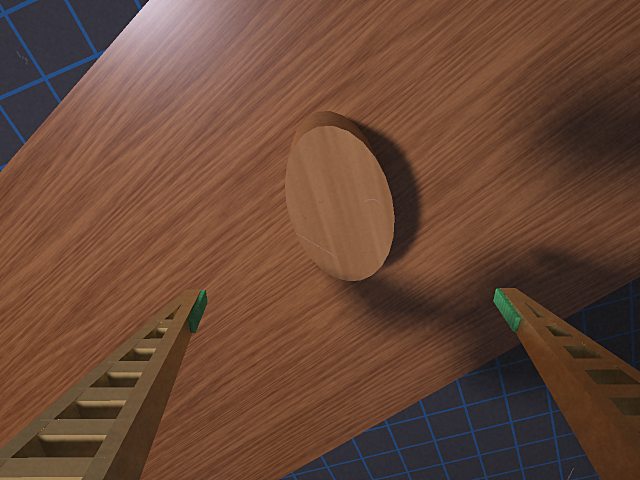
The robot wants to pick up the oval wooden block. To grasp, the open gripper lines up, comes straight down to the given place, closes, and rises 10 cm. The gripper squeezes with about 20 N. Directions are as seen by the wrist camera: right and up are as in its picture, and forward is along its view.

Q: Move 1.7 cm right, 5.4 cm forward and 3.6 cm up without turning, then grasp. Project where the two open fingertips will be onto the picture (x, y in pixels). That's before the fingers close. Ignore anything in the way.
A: (281, 195) and (482, 195)

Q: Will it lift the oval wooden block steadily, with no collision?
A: Yes.

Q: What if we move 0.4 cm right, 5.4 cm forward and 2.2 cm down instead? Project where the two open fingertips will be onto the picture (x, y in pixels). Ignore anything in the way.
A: (250, 329) and (451, 328)

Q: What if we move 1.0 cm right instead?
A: (240, 295) and (527, 294)

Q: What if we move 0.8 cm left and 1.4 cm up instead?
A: (179, 249) and (467, 248)

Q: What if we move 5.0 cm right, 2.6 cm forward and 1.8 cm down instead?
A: (364, 335) and (602, 334)

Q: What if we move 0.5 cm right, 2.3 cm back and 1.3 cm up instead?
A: (204, 253) and (554, 251)

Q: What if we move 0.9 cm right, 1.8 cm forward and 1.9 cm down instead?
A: (247, 343) and (497, 341)
